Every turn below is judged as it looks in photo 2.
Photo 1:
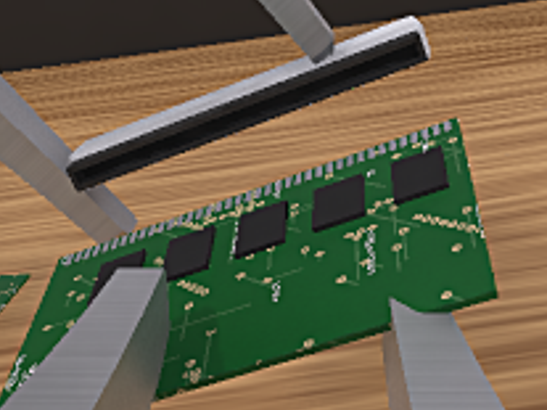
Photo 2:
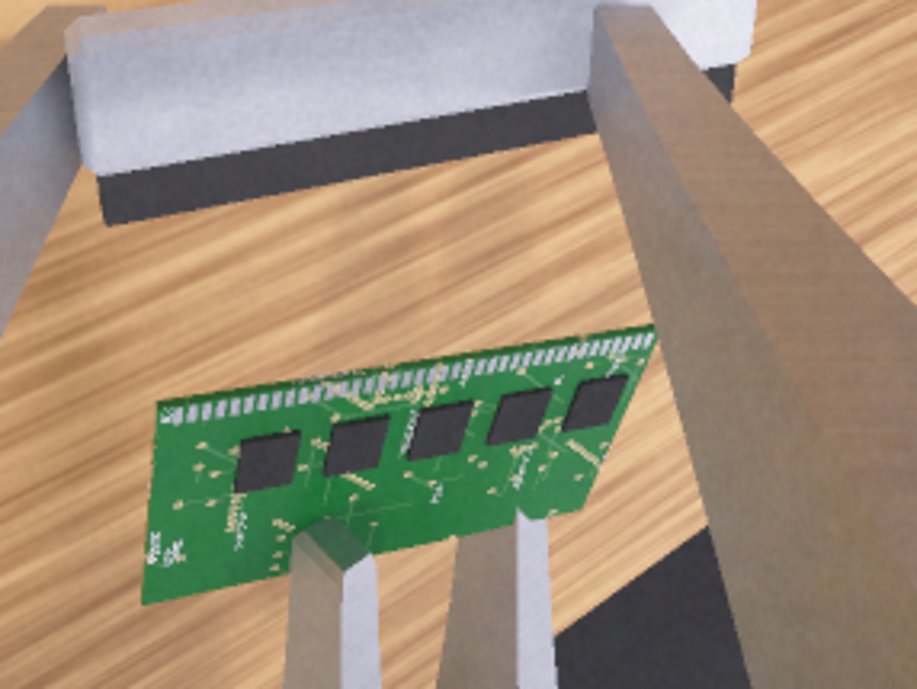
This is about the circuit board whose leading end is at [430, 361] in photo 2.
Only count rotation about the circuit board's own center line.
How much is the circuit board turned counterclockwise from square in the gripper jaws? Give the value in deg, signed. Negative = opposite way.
-22

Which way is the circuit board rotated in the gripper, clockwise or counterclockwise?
Clockwise

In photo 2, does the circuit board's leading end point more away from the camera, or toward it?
Toward
